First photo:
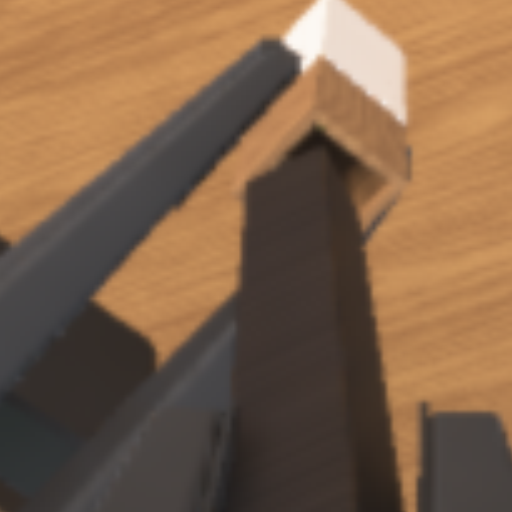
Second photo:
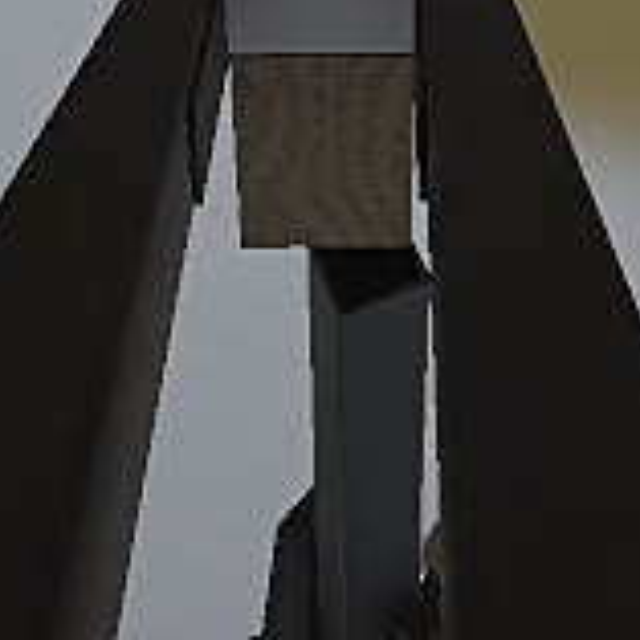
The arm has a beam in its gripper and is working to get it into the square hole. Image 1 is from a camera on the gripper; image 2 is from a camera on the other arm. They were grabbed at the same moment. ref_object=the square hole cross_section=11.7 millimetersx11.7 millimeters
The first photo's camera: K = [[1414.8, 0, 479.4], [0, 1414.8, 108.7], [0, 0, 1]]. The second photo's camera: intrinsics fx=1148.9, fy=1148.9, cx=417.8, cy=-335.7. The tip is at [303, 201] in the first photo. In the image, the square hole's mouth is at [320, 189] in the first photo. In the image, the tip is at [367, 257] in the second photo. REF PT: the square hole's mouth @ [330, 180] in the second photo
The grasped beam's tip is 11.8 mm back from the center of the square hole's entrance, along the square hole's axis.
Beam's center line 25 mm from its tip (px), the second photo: [367, 409]
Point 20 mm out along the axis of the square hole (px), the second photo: [334, 331]
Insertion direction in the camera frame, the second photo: [0.01, -0.93, -0.36]
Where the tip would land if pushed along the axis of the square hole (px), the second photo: [366, 166]
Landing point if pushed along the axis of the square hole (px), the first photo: [307, 162]
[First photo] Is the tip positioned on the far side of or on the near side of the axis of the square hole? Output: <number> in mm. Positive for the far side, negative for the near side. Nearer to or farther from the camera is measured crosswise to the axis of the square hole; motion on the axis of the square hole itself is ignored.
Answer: -3.3
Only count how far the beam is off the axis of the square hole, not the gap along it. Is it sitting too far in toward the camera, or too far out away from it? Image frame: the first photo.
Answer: Too far in toward the camera
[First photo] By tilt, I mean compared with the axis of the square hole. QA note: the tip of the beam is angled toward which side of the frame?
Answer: Left
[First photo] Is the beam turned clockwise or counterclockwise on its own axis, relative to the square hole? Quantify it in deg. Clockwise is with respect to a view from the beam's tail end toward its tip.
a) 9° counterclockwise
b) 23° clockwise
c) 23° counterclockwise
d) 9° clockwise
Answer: b
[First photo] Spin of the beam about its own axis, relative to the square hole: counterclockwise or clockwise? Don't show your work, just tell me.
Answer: Clockwise
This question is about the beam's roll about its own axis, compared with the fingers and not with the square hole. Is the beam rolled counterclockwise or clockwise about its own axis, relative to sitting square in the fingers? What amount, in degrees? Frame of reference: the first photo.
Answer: 27° counterclockwise
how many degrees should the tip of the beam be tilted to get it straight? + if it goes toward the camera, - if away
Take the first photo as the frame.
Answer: +4°
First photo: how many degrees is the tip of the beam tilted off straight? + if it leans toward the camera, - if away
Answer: -4°
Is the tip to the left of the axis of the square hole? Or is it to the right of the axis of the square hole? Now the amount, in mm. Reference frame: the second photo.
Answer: 3.5 mm right
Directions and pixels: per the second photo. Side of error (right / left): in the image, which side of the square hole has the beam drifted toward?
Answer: Right
